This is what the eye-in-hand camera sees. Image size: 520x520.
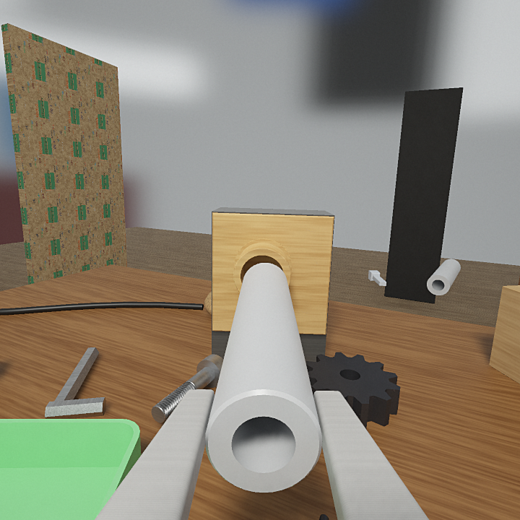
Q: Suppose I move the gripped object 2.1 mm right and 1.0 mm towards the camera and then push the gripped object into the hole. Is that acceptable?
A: No. That move goes the wrong way. Move the gripped object 2.1 mm left and 1.0 mm towards the camera. Then slide it straight in.
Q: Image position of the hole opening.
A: x=262, y=276
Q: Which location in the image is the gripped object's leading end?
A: x=265, y=284
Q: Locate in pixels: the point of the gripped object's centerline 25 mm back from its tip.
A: x=264, y=298
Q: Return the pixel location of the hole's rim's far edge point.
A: x=260, y=297
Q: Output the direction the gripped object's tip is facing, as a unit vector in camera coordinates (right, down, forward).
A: [0.00, -0.19, 0.98]
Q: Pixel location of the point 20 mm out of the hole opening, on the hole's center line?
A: x=261, y=285
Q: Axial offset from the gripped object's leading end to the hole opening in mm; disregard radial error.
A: 14.3 mm
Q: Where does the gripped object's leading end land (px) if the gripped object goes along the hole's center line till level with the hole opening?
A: x=265, y=278
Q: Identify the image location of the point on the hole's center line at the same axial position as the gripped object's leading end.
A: x=261, y=282
